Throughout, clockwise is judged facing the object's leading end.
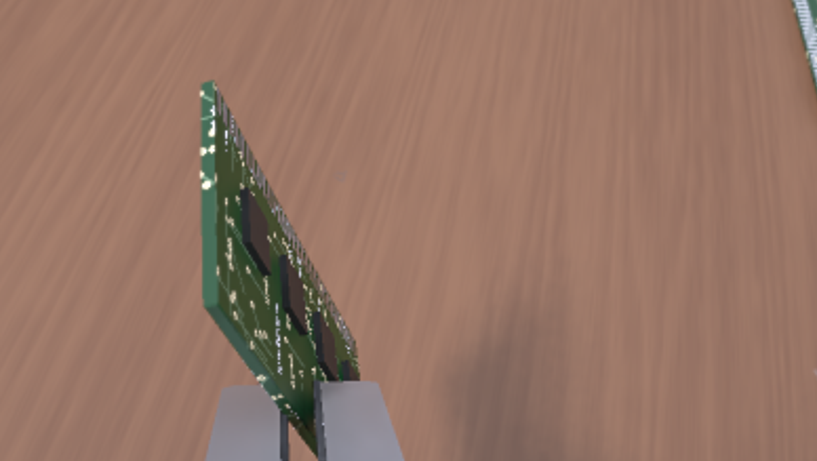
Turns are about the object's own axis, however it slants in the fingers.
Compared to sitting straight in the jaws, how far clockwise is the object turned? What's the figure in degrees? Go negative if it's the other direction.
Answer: 16.5
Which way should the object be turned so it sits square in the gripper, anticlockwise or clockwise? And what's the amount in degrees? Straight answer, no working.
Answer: Anticlockwise, 16.5°
